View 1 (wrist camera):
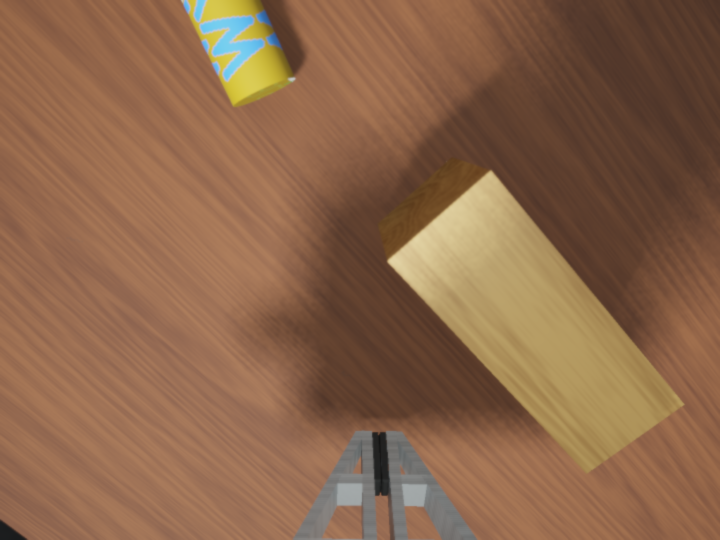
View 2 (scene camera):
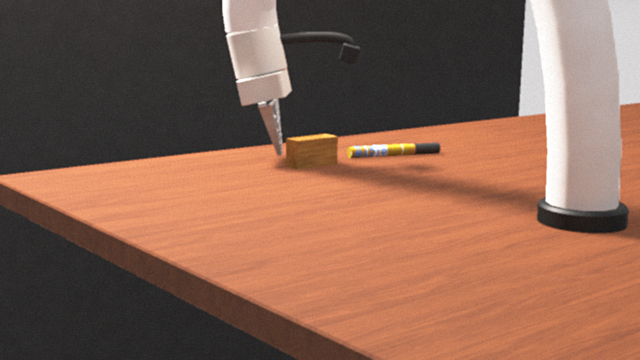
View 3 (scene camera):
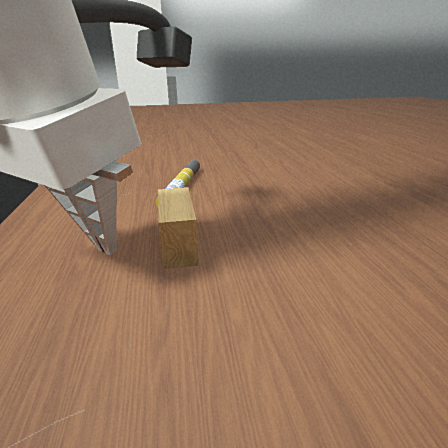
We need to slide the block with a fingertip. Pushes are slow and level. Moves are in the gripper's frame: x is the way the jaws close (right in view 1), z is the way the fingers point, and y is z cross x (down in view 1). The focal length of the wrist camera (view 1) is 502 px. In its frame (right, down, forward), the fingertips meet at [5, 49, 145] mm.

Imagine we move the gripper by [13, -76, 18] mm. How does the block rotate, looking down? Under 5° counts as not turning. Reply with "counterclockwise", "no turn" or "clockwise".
clockwise

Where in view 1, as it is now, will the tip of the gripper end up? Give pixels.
[445, 165]

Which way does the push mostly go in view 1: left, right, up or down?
up

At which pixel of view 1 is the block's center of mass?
[514, 304]

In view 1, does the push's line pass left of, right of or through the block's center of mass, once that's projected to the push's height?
Left of it

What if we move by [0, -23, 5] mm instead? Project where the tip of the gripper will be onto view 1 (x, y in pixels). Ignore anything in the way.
[381, 367]

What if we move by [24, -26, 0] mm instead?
[471, 371]
